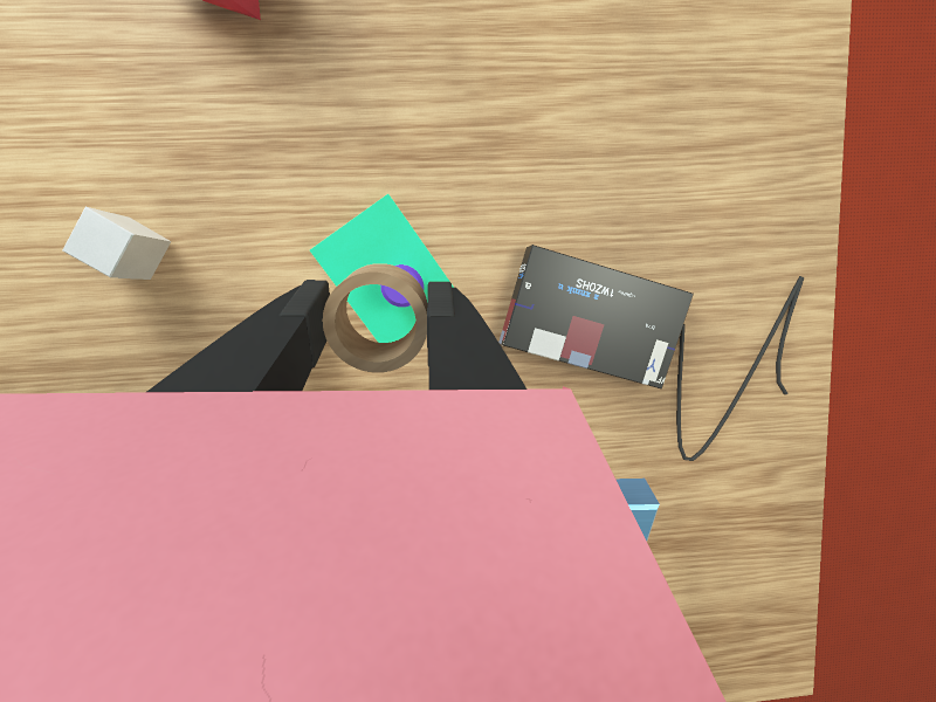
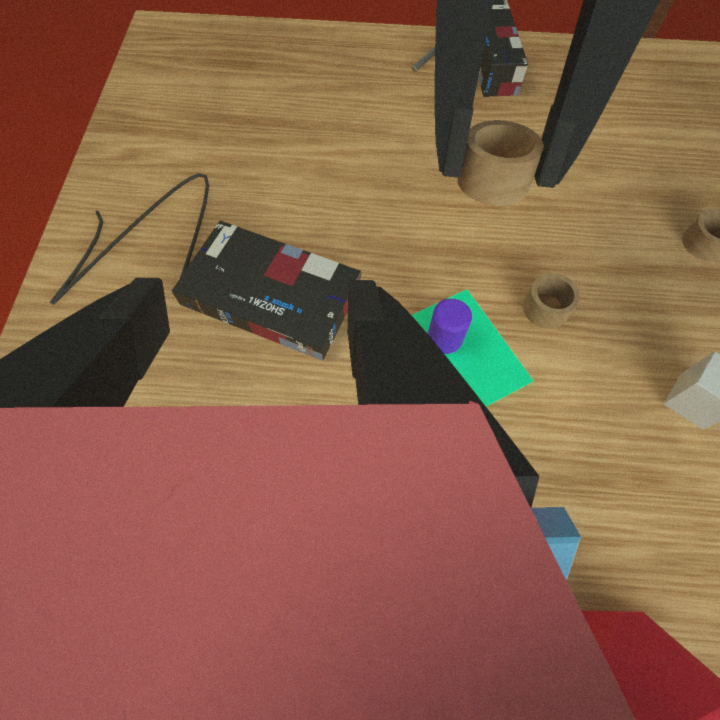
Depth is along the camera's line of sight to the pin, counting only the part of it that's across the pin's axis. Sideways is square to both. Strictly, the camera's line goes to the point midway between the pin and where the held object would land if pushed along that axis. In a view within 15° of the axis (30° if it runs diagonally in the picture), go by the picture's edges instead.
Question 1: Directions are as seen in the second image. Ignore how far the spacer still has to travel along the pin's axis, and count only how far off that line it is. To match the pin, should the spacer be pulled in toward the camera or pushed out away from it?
Pulled in

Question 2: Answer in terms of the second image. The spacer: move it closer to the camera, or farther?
Closer

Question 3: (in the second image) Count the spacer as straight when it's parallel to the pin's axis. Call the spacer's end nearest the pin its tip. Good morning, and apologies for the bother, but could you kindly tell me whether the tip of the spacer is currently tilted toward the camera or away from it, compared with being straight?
Toward

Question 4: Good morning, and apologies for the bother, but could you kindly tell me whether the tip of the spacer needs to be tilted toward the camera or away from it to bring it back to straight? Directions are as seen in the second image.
Away

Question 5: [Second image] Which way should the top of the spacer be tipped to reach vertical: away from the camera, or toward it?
toward
